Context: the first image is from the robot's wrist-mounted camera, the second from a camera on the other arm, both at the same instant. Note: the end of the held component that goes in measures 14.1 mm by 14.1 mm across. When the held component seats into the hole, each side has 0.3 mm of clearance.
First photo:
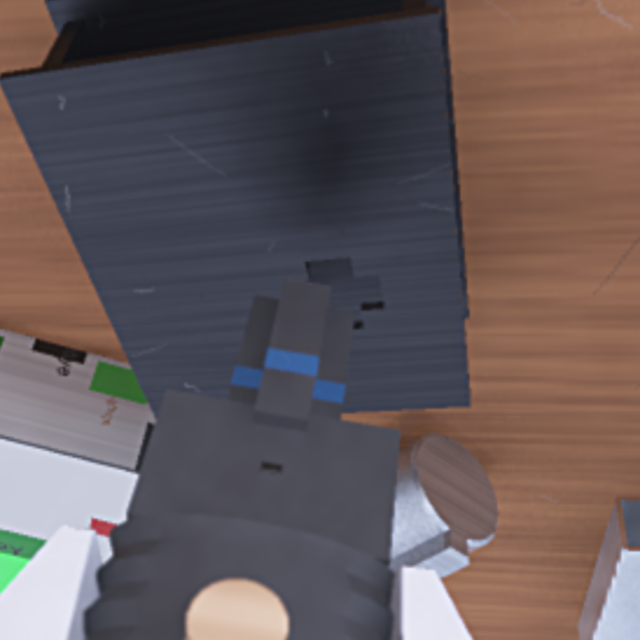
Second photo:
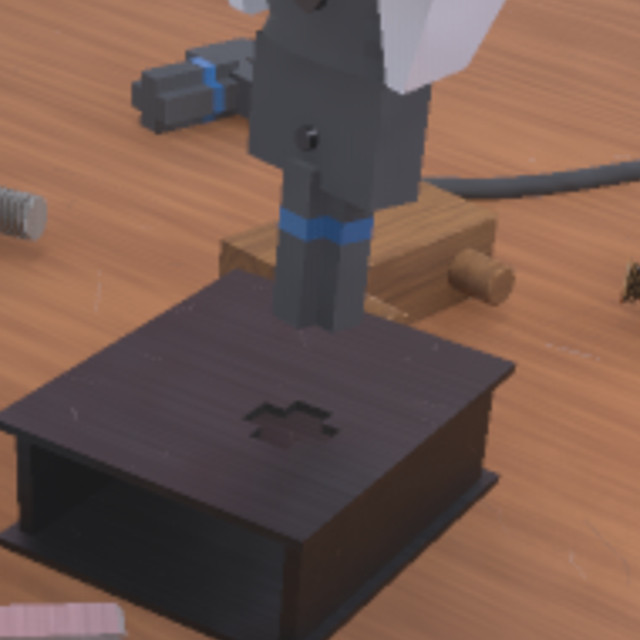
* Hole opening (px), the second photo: [291, 424]
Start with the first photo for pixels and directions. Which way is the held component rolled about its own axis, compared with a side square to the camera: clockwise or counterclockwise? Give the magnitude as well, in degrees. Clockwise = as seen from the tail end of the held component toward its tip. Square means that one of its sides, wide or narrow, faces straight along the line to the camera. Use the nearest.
1.8° counterclockwise
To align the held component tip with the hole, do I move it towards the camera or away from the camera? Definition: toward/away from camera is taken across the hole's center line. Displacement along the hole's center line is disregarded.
Away
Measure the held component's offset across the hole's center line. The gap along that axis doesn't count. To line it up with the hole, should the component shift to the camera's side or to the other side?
the other side
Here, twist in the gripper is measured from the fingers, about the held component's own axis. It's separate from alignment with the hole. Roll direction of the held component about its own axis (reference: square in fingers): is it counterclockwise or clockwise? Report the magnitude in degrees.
0.4° clockwise
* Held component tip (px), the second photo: [317, 314]
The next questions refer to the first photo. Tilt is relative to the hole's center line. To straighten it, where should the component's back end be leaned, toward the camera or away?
It should be leaned away from the camera.
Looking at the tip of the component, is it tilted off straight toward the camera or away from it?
Away
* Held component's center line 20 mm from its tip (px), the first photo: [281, 422]
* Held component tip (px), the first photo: [302, 320]
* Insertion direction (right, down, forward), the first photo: [0.12, -0.76, 0.64]
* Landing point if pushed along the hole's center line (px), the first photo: [312, 250]
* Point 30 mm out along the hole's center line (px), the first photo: [318, 442]
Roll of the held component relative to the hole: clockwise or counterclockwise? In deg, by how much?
17.4° clockwise
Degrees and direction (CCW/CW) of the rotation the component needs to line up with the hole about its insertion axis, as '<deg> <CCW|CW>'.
17.4 CCW
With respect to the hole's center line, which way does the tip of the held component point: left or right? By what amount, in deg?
1.8° right
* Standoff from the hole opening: 15.3 mm
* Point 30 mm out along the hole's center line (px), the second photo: [303, 251]
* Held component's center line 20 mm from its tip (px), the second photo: [329, 193]
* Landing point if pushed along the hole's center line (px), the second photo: [311, 398]
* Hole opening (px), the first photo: [335, 296]
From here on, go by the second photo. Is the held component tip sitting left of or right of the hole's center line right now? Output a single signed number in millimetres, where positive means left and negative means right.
-2.9
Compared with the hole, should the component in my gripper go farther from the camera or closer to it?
It should go closer to the camera.
